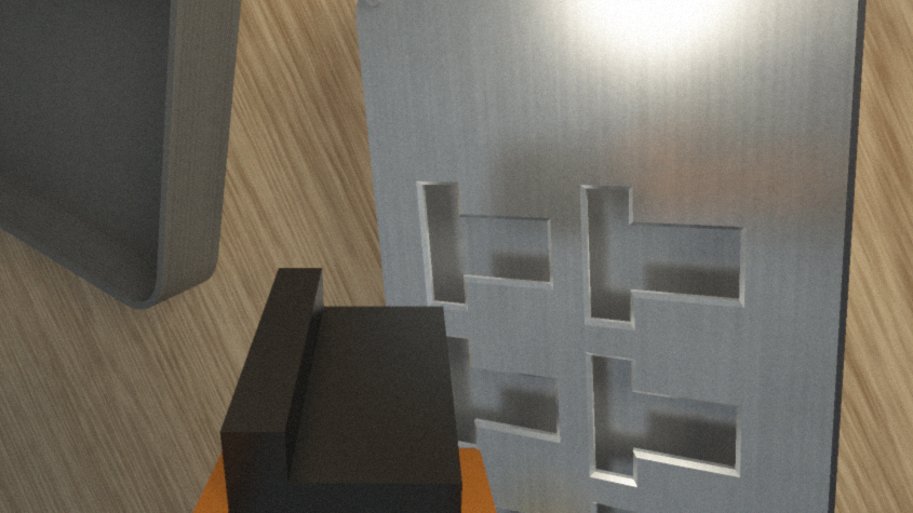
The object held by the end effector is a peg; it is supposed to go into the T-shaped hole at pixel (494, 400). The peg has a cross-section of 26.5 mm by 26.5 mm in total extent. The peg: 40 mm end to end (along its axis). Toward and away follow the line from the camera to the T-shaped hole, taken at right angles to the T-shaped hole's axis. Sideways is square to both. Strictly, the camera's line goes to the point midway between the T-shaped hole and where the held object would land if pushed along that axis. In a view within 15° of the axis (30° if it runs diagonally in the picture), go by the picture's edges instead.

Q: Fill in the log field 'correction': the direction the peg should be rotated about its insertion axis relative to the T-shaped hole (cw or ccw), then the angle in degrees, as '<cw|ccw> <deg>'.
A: ccw 7
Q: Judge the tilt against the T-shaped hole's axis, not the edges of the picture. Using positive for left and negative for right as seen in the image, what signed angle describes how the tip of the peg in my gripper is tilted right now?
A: 25°
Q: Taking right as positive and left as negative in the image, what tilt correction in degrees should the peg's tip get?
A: 25°
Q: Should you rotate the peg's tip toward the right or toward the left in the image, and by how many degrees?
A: Toward the right, 25°
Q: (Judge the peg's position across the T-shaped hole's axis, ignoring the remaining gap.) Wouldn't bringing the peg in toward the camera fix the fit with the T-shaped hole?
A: No
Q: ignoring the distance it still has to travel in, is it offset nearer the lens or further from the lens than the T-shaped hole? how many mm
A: nearer the lens, 22 mm
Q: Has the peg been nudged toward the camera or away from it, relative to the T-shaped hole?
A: Toward it
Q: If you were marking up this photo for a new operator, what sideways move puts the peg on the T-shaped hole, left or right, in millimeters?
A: Right, 26 mm
